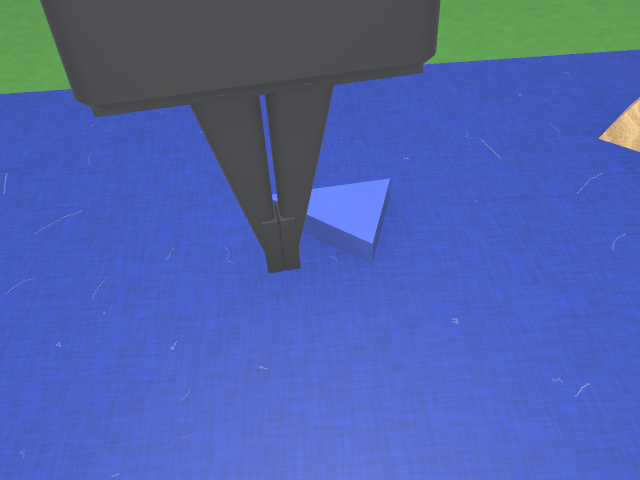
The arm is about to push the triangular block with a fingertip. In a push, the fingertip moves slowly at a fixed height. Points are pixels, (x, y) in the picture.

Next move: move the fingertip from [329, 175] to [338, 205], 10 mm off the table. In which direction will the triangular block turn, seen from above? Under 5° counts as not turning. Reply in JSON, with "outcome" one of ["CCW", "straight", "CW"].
{"outcome": "straight"}
